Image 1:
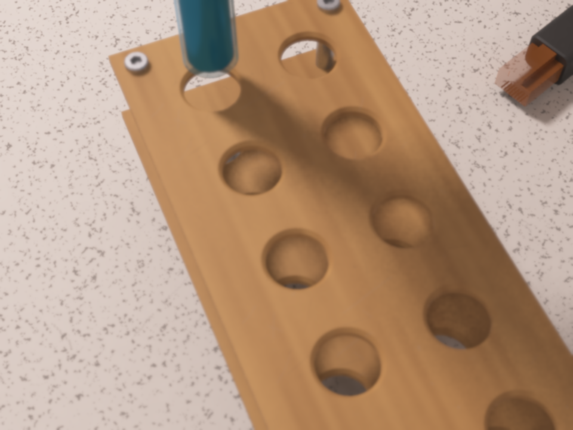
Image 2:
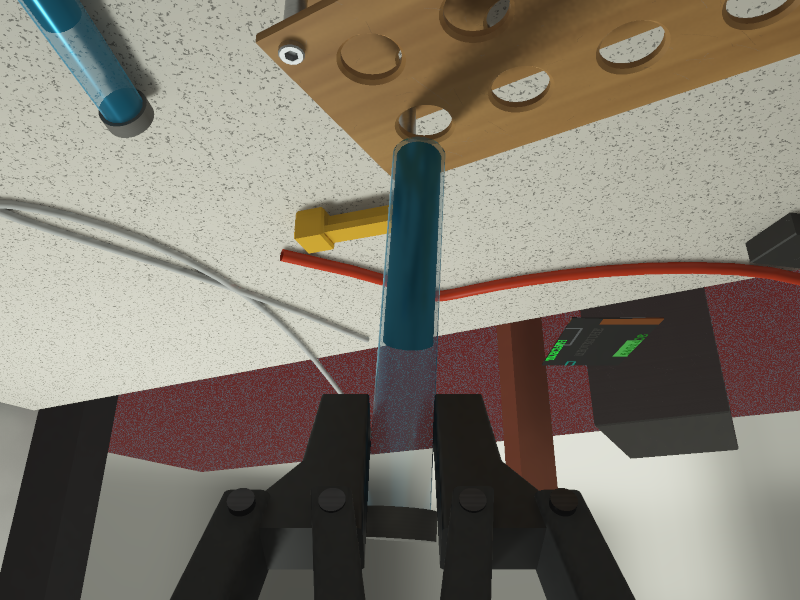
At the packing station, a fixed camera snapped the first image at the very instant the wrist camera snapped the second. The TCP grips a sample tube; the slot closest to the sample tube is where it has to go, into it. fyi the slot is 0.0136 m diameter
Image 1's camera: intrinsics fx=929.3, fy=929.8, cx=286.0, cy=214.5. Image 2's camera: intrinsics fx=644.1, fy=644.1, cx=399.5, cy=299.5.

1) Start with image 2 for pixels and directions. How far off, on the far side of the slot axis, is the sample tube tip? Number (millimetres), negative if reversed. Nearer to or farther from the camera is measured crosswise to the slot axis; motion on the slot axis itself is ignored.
-0.1

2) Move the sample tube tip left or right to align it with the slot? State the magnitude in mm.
1.6 mm right

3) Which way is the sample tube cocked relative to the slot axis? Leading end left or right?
right

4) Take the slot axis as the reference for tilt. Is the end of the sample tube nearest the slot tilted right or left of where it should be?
right

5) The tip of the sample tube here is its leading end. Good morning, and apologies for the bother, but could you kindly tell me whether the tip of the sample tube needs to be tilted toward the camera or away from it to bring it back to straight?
Away

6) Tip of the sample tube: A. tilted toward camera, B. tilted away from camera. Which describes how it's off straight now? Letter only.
A
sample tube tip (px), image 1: (211, 59)
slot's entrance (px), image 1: (211, 86)
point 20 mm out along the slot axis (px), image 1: (206, 28)
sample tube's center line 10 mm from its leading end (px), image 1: (207, 27)
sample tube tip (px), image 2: (419, 151)
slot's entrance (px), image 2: (425, 125)
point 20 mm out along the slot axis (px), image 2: (426, 193)
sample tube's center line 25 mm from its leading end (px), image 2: (414, 241)
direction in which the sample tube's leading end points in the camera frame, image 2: [0.06, -0.92, 0.38]
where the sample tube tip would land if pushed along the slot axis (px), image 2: (419, 125)
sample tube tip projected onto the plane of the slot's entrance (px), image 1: (213, 81)
